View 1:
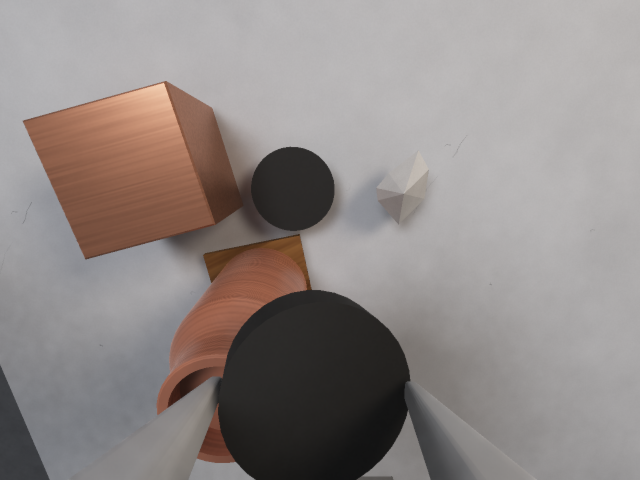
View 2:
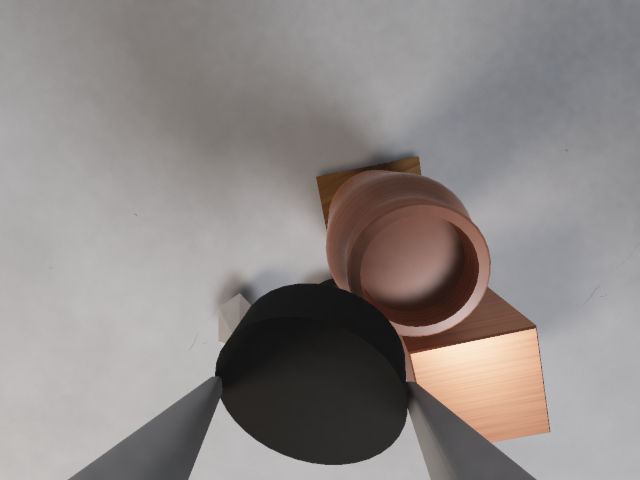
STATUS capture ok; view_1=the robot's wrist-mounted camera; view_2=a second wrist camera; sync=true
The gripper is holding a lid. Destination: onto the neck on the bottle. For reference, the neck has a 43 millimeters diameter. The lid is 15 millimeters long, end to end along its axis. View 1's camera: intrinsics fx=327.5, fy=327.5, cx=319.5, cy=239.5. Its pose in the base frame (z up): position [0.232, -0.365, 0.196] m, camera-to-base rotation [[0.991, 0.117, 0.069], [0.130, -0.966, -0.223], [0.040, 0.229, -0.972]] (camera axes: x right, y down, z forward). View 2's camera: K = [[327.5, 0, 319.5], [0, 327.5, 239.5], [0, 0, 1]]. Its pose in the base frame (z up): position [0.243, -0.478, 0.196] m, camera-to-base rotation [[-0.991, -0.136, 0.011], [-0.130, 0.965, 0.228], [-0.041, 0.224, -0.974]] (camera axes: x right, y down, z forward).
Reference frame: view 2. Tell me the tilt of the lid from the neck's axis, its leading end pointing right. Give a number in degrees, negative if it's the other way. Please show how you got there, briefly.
Leading end at (318, 355)
10 mm back along its center line: (310, 383)
If it were straight, that would be at (316, 377)
The difference has a component of 7.4 px left
At about 3.79 px/mm, that's 7.4 / 3.79 = 2.0 mm
Its back end leans asin(2.0 / 10) = 12° that way, so its leading end points right
Final answer: 12
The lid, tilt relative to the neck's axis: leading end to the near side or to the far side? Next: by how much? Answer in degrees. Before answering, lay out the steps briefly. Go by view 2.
Leading end at (318, 355)
10 mm back along its center line: (310, 383)
If it were straight, that would be at (316, 377)
The difference has a component of 4.5 px to the far side
At about 3.44 px/mm, that's 4.5 / 3.44 = 1.3 mm
Its back end leans asin(1.3 / 10) = 7° that way, so its leading end points to the near side
Final answer: Near side, 7 degrees
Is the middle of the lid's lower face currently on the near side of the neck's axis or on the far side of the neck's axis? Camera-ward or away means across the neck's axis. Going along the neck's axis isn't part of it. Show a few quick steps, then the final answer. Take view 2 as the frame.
View 2: leading end at (318, 355), neck at (418, 273)
View 1: leading end at (310, 372), neck at (221, 412)
Let g be the gap along the axis, d the offset away from view 2's camera, and s the offset to the right in view 2
s ≈ -34.3 mm
In view 2 it looks 2.5 mm out along the axis: 0.4 g + 0.83 d + 0.38 s = 2.5
In view 1 it looks -15.7 mm out along the axis: 0.68 g - 0.61 d + 0.41 s = -15.7
Solving: g = 10.0 mm, d = 13.9 mm
Final answer: Far side
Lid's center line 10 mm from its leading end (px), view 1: (316, 389)
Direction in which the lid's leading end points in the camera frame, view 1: [-0.20, -0.05, 0.98]
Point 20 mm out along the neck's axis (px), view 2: (439, 300)
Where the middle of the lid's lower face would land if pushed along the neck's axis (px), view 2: (320, 337)
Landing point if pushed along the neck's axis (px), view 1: (309, 352)
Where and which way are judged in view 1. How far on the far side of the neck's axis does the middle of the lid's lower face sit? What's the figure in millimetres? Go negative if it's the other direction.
-27.5
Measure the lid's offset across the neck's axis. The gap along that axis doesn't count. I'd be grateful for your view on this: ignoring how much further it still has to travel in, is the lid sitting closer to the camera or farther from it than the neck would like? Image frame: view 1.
closer
